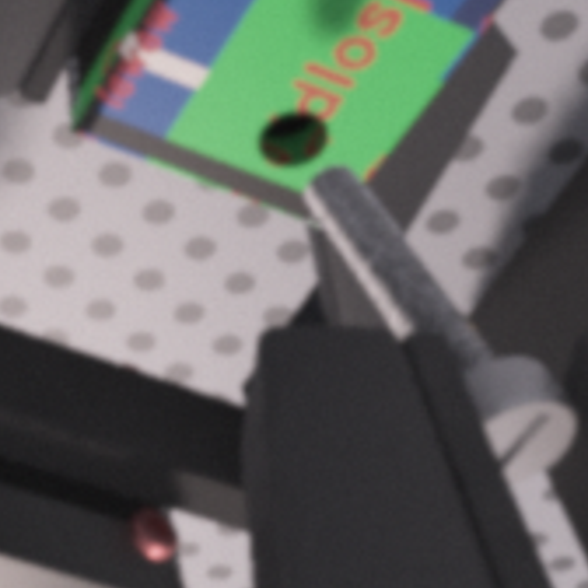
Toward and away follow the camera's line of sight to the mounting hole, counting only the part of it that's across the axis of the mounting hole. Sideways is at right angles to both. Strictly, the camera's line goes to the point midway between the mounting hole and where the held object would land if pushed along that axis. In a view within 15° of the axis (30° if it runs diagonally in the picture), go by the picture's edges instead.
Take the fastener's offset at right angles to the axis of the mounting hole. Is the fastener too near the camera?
Yes

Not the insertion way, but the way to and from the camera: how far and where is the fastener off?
0.7 mm too close to the camera

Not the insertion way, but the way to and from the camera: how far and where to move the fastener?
0.7 mm farther from the camera

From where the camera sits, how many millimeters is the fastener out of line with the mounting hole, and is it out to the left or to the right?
1.5 mm, to the right

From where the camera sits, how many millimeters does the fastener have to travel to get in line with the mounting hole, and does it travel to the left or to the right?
1.5 mm, to the left

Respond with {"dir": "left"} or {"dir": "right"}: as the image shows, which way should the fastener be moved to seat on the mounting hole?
{"dir": "left"}

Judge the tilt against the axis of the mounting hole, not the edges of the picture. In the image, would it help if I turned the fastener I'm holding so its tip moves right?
Yes

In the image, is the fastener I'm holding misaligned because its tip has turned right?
No
